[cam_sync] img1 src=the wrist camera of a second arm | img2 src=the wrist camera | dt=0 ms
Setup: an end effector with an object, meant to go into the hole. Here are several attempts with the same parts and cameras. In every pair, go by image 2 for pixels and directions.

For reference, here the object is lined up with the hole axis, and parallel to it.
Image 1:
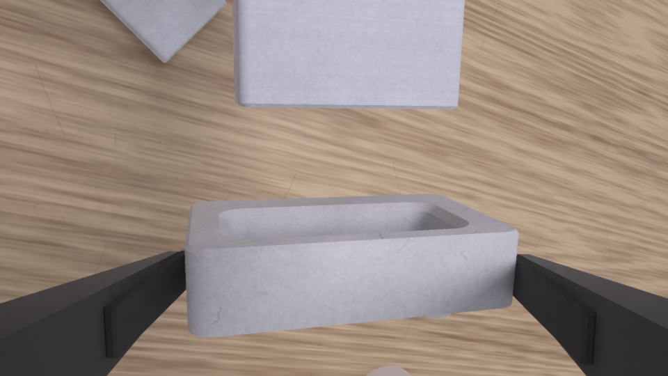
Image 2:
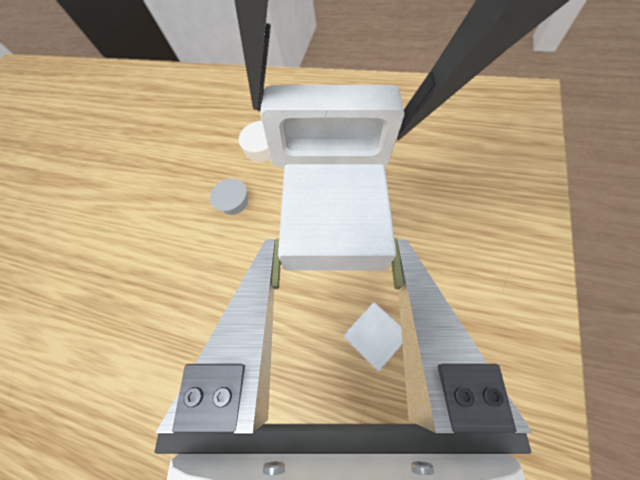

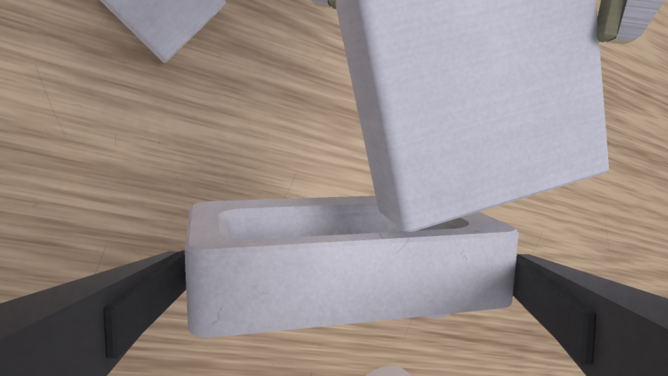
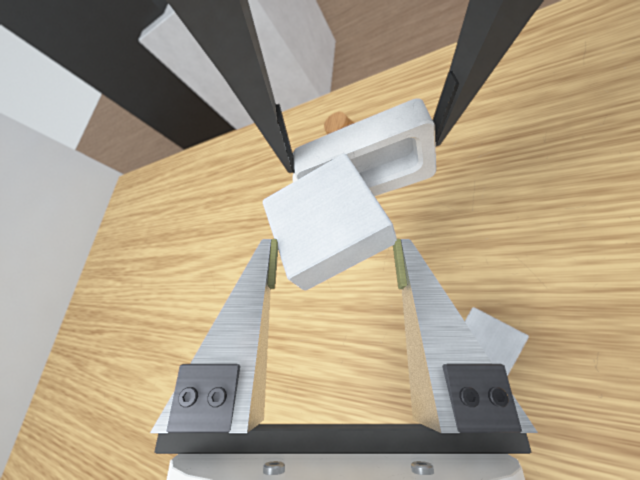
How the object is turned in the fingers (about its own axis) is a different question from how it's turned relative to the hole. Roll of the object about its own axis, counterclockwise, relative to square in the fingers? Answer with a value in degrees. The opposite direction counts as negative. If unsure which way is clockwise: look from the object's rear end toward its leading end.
22
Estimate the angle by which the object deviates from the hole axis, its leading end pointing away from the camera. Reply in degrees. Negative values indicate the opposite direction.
4
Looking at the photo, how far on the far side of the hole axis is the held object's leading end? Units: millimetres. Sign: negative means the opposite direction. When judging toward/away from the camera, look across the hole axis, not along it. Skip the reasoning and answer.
-6
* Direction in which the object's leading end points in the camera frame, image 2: [-0.34, -0.76, 0.56]

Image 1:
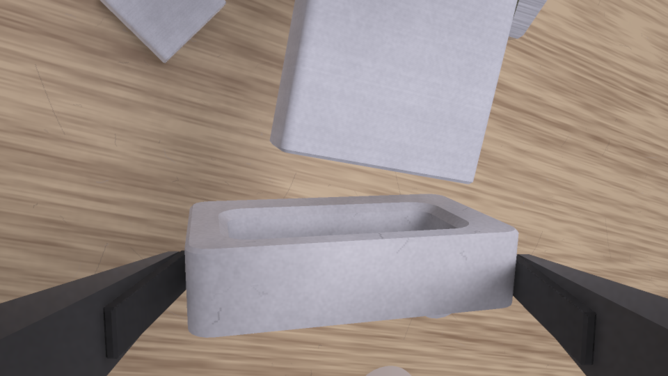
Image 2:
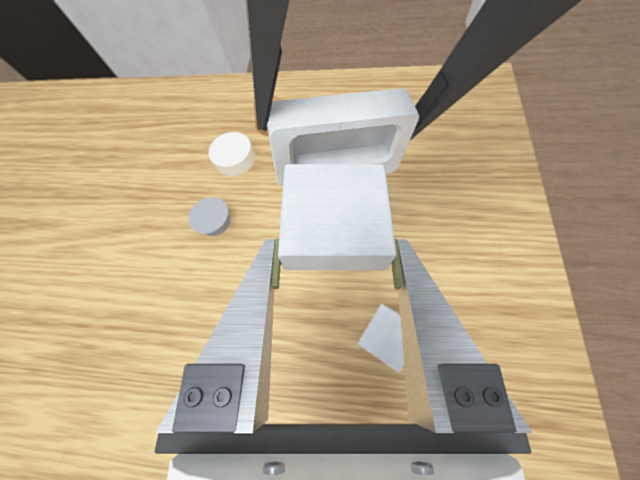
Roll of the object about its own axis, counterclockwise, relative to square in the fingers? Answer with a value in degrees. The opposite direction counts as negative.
0
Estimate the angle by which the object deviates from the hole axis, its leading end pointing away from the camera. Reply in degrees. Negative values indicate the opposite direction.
3
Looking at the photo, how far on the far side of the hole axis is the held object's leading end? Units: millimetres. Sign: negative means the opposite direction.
2
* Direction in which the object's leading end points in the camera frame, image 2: [0.00, -0.90, 0.44]

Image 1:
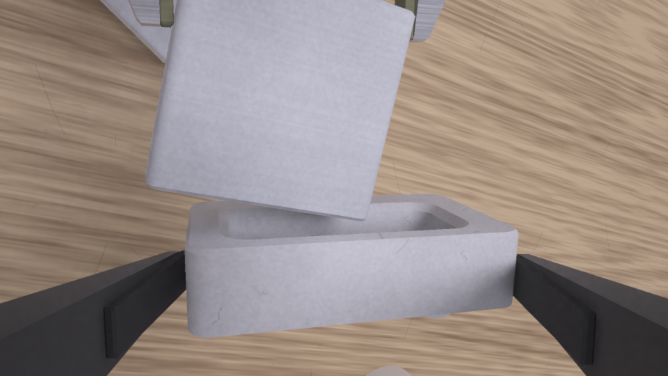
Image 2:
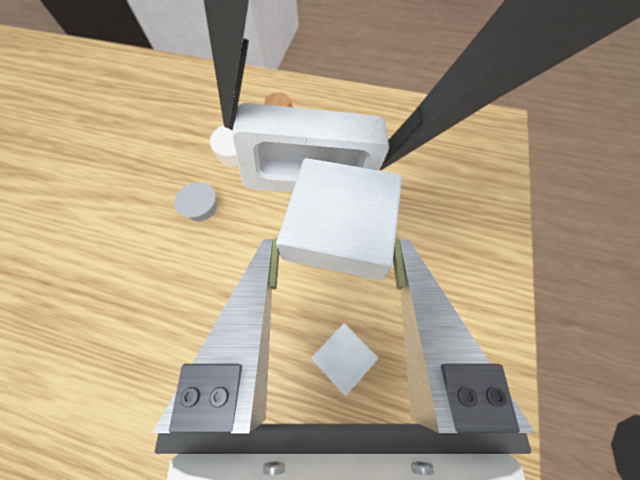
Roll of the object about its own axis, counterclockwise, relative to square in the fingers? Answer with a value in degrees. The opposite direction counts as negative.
0
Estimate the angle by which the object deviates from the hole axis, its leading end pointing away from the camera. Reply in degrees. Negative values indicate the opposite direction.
1
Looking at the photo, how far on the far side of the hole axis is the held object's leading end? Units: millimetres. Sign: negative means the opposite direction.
4
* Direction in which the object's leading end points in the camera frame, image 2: [0.22, -0.87, 0.44]
